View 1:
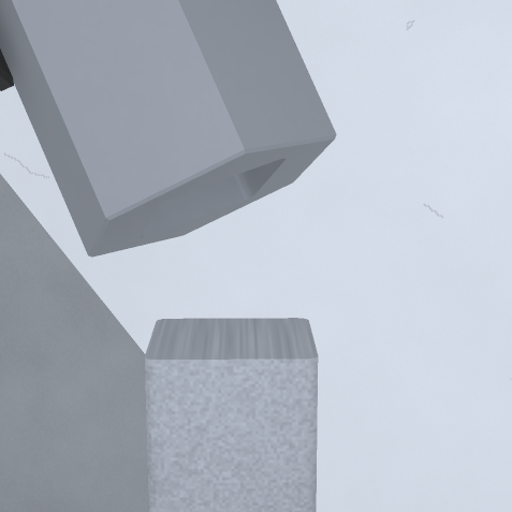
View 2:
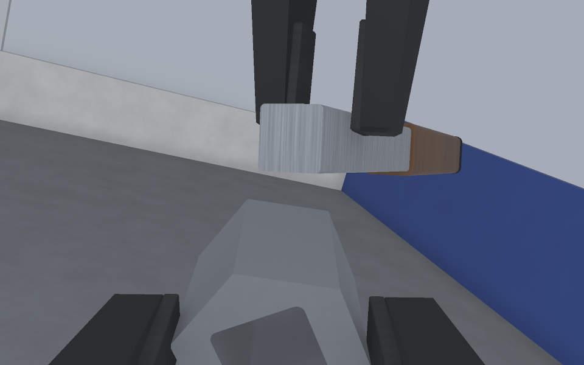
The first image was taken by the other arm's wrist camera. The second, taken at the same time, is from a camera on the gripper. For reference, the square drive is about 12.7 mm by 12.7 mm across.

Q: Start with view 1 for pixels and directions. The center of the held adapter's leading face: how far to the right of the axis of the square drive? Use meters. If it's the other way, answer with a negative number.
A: -0.0018
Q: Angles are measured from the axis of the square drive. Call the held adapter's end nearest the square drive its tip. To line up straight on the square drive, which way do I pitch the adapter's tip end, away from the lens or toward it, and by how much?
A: Away from the lens, 19°
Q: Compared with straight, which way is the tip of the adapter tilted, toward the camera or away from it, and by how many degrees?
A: Toward the camera, 19°
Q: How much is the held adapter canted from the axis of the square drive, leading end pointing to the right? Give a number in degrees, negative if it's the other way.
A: 23
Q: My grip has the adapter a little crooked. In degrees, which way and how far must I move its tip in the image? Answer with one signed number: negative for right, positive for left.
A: 23°
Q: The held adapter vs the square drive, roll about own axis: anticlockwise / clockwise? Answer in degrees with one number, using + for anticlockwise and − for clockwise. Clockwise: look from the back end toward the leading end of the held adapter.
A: 20
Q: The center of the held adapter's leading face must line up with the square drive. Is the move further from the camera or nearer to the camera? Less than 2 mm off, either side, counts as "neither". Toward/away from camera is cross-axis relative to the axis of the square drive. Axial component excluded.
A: nearer
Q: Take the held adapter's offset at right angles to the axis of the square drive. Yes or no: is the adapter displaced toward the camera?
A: No
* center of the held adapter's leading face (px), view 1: (210, 199)
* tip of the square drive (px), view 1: (232, 337)
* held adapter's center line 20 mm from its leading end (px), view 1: (129, 15)
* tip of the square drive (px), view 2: (289, 138)
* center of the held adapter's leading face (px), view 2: (277, 266)
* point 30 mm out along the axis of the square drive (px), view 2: (203, 128)
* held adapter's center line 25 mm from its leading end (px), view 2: (272, 352)
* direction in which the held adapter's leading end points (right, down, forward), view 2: [0.00, -0.33, 0.94]
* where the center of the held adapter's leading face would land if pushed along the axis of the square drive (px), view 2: (295, 260)
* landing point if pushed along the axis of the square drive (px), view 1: (211, 279)
